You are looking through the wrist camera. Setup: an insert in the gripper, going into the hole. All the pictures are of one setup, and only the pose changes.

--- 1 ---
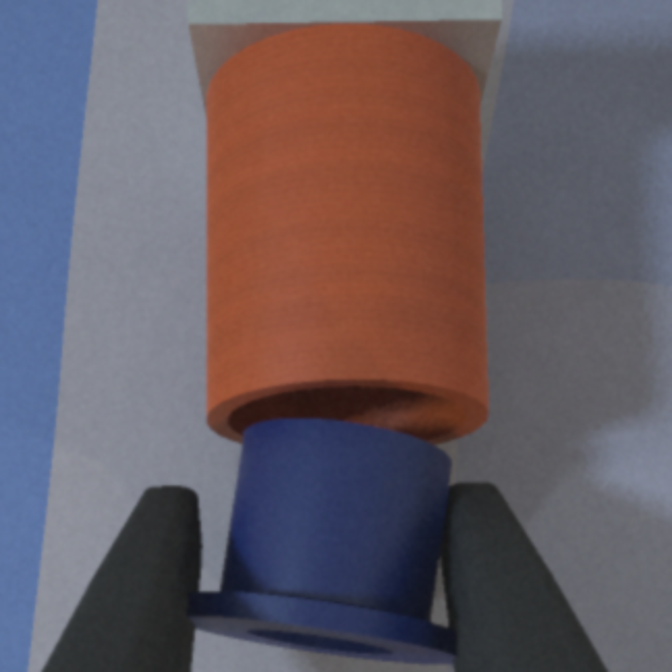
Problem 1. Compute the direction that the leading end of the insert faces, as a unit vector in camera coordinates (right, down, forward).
[0.14, -0.98, 0.12]

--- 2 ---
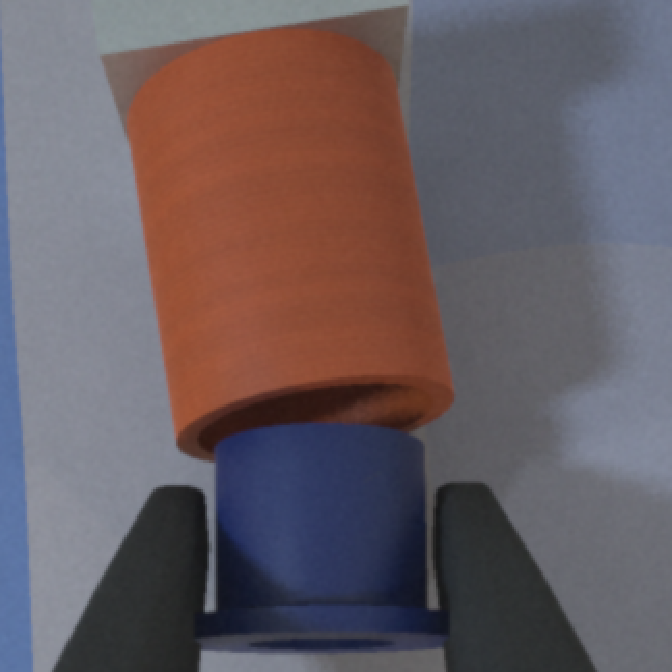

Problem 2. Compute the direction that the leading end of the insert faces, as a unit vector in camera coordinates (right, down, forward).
[-0.01, -0.99, 0.11]

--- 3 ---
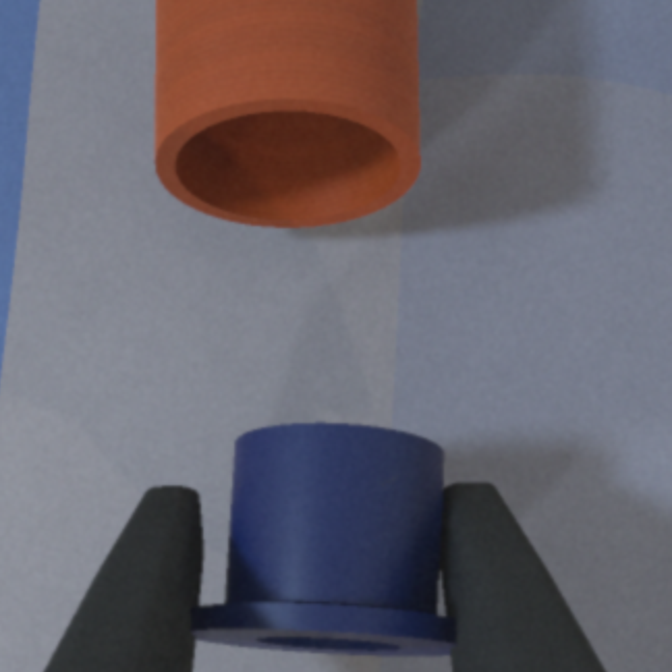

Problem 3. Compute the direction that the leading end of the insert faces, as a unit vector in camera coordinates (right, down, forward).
[0.06, -0.99, 0.11]

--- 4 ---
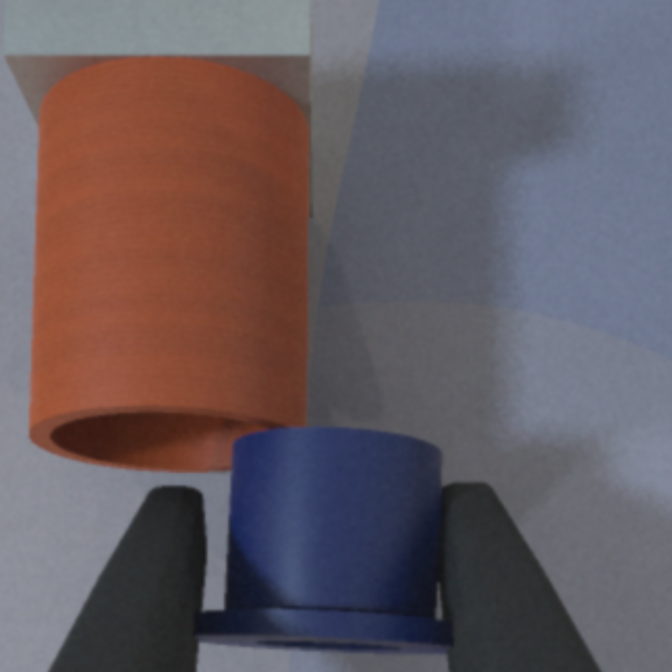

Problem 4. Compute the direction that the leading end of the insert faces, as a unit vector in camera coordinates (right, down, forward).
[0.05, -1.00, 0.08]

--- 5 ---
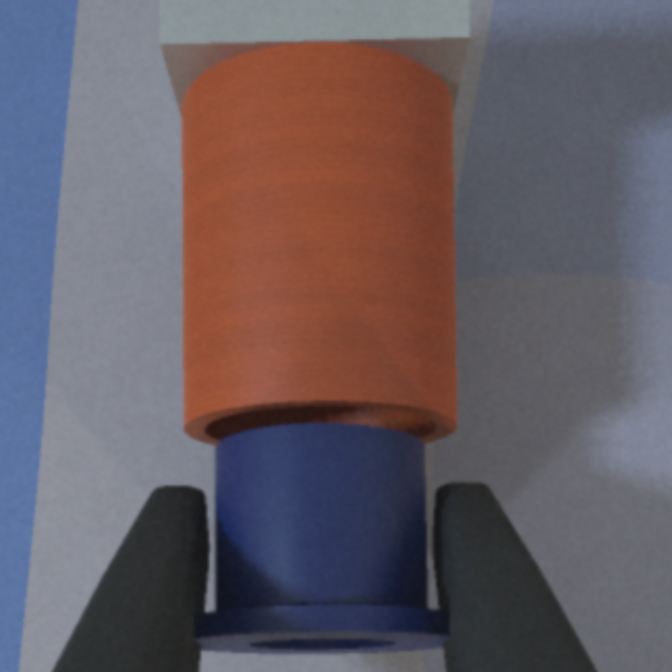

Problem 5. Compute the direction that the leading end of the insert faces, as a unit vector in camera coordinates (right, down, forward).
[-0.01, -0.99, 0.11]
